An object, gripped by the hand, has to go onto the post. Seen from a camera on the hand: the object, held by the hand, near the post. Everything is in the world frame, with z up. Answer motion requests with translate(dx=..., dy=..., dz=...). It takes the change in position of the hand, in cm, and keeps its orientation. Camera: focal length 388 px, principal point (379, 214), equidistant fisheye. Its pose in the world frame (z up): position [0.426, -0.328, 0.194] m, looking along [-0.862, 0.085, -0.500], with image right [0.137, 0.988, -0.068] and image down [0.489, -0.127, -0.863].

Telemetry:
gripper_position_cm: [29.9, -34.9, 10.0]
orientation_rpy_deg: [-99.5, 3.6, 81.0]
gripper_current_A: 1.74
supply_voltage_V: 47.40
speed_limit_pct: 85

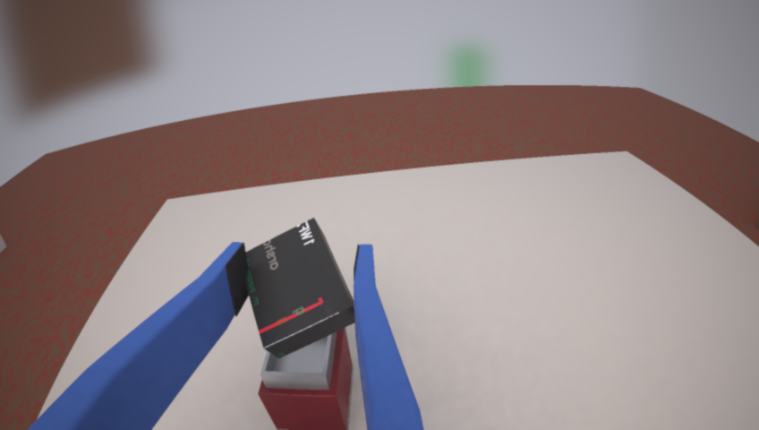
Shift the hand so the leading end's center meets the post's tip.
translate(dx=-0.6, dy=-0.9, dz=-3.7)
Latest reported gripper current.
1.74 A
